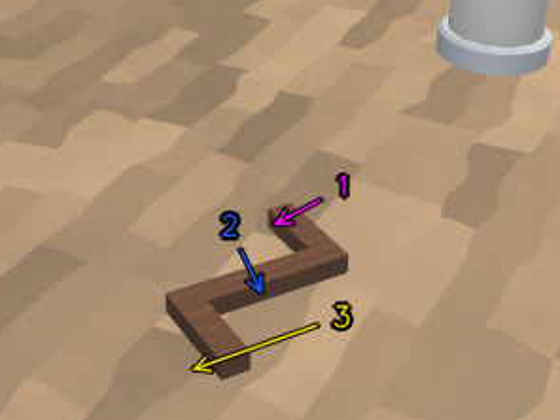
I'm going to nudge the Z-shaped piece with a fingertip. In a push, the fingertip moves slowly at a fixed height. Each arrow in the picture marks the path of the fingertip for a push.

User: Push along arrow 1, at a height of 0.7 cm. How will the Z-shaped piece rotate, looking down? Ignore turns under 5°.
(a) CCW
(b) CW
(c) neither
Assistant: a
